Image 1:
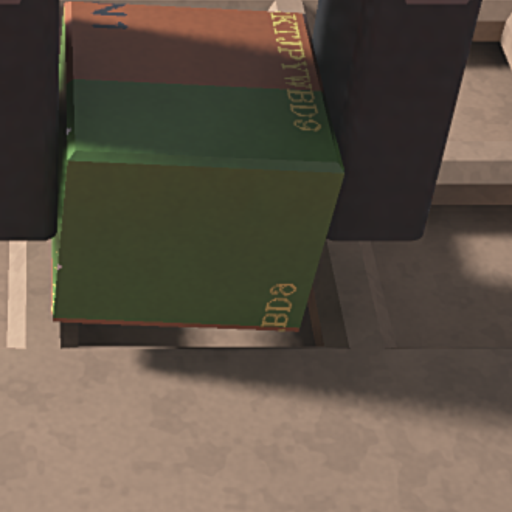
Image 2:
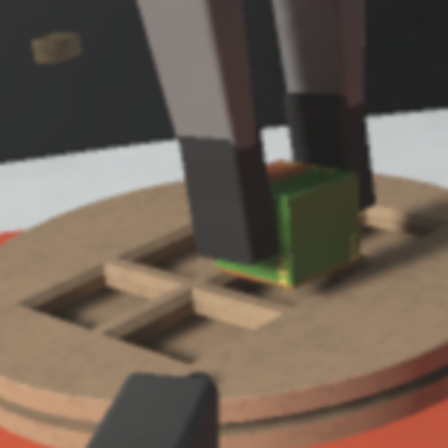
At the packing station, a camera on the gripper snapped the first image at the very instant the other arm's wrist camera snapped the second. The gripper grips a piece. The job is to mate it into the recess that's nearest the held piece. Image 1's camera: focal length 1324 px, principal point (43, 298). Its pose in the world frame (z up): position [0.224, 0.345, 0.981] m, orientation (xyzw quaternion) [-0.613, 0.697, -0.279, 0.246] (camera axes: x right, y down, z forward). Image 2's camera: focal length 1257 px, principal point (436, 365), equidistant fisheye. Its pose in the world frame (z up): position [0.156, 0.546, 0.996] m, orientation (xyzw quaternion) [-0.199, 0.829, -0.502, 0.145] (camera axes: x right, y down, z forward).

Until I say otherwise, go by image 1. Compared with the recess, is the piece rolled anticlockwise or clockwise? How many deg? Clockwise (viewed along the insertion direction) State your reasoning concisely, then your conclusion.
Across its lower end, its midline runs from (57, 241) to (275, 250)
Matched to the recess, that would run from (57, 241) to (275, 250)
So it's rolled about 0°
Final answer: 0°

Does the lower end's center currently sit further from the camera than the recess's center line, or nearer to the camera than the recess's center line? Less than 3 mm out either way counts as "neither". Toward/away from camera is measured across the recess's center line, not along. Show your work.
Image 1: lower end at (167, 246), recess at (193, 247)
Image 2: lower end at (288, 266), recess at (288, 272)
Let g be the gap along the axis, d the offset away from image 1's camera, and s the offset to the right in image 1
s ≈ -2.9 mm
In image 1 it looks -0.1 mm out along the axis: 0.72 g + 0.69 d + 0.01 s = -0.1
In image 2 it looks 0.2 mm across the axis (right is positive): -0.61 d + 0.79 s = 0.2
Solving: g = 3.8 mm, d = -4.1 mm
Final answer: nearer

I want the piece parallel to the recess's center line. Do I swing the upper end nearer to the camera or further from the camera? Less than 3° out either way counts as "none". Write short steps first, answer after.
If it were straight, the piece would be seen about 46° from end-on
It's seen about 47° from end-on
Its upper end leans 47 - 46 = 1° further from the camera, so its lower end points nearer to the camera
Final answer: none

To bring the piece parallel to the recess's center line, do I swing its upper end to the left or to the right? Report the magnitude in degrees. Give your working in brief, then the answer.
Lower end at (167, 246)
20 mm back along its center line: (193, 97)
If it were straight, that would be at (181, 97)
The difference has a component of 11.9 px to the right
At about 10.35 px/mm, that's 11.9 / 10.35 = 1.1 mm
Its upper end leans asin(1.1 / 20) = 3° that way, so its lower end points to the left
Final answer: left, 3°
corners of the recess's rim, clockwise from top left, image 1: (75, 171), (295, 171), (327, 334), (79, 334)
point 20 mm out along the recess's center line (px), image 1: (209, 105)
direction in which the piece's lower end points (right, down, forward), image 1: [-0.06, 0.69, 0.72]
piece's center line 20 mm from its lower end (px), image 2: (284, 186)
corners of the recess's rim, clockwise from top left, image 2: (214, 281), (284, 246), (362, 265), (292, 302)
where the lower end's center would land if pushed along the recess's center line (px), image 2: (290, 280)
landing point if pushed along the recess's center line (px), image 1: (164, 271)
